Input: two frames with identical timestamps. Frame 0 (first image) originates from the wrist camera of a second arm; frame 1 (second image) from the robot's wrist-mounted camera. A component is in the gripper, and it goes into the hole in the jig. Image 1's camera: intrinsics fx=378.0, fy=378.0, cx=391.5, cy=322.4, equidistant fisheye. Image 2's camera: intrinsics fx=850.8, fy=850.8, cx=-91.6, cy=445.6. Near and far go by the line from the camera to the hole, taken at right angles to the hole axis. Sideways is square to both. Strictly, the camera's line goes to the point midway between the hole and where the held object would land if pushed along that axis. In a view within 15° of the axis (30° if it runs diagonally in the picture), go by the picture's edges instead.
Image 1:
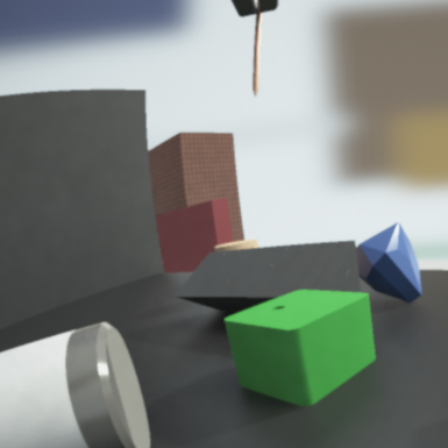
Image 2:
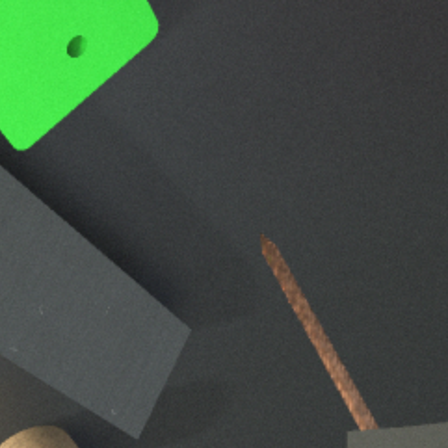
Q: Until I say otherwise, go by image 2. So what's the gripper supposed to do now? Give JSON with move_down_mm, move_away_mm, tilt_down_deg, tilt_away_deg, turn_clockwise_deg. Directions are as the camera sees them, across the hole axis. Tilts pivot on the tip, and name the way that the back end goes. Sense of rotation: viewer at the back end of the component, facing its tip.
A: {"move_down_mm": -0.5, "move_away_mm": 0.2, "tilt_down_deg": -12, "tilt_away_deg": -6, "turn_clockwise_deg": 0}
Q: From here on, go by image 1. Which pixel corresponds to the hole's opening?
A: (278,307)
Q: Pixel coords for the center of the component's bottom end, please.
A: (255,97)
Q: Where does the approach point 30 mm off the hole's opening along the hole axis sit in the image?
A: (266,229)
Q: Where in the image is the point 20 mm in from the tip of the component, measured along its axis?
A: (256,55)
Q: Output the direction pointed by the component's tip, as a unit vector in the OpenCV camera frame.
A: [0.10, 0.99, 0.09]
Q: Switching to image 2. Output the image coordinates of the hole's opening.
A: (77,46)
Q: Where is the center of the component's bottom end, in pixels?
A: (260,234)
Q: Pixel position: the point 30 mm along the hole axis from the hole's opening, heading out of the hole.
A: (133,103)
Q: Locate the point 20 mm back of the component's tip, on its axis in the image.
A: (309,321)
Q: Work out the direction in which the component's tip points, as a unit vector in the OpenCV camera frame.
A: [-0.22, -0.85, 0.47]
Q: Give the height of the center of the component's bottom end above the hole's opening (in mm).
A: 81.0
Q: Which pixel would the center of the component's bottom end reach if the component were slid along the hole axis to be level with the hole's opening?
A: (75,47)
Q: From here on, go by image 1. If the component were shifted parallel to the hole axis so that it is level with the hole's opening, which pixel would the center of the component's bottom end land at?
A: (279,307)
